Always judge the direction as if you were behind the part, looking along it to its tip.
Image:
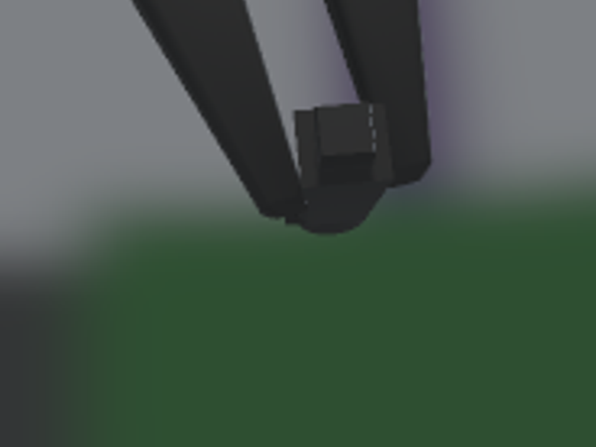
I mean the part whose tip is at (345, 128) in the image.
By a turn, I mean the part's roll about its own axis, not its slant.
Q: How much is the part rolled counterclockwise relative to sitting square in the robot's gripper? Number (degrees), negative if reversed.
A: 11
